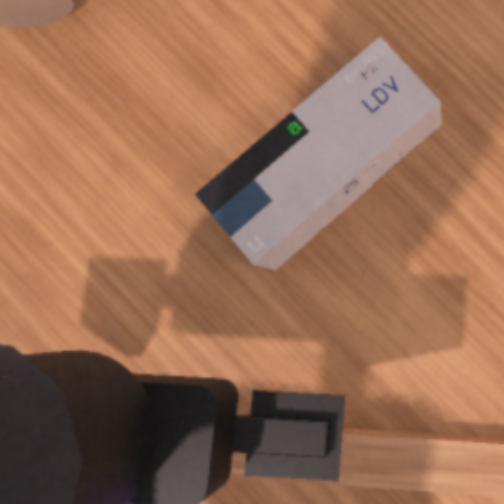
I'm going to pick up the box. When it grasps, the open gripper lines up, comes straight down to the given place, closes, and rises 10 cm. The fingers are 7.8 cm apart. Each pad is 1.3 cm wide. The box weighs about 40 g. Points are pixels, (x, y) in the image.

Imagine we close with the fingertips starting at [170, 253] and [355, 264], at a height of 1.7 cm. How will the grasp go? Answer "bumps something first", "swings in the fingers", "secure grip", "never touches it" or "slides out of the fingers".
slides out of the fingers
